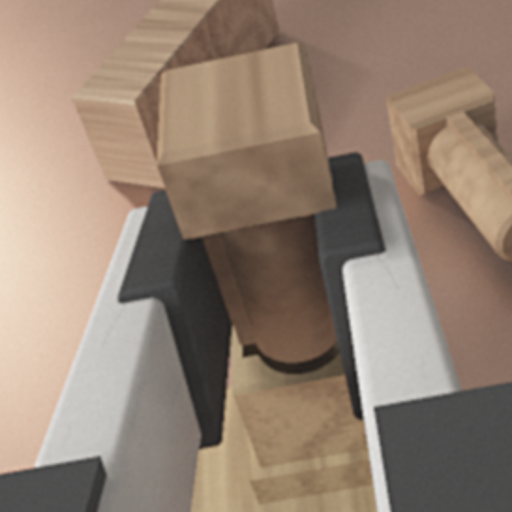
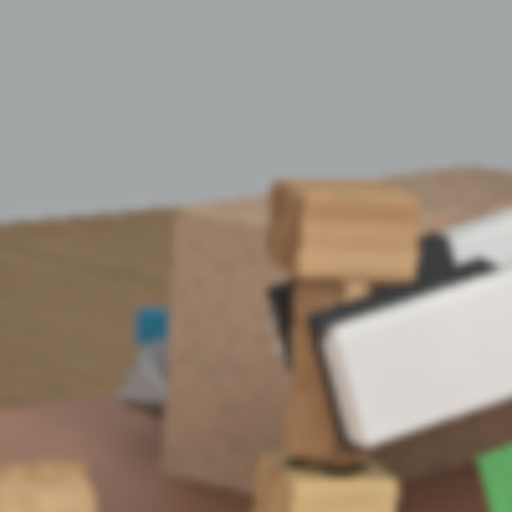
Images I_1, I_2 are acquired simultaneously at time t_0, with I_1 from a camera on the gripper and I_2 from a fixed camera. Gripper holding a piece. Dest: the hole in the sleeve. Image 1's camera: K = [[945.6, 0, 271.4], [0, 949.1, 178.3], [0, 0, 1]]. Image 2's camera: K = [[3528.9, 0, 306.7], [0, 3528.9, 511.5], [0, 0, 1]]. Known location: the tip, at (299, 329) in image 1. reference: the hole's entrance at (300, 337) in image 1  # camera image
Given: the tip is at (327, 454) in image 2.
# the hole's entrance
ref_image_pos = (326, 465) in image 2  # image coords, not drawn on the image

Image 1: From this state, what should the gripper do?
It's lined up and straight, so slide it straight in.
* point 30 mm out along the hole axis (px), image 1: (261, 198)
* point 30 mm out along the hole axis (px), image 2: (337, 292)
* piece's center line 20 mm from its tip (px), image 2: (334, 339)
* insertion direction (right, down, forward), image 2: [-0.06, 0.97, 0.24]
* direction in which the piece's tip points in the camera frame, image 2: [-0.06, 0.97, 0.24]
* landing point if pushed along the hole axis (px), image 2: (326, 465)
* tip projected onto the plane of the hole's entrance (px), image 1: (301, 337)
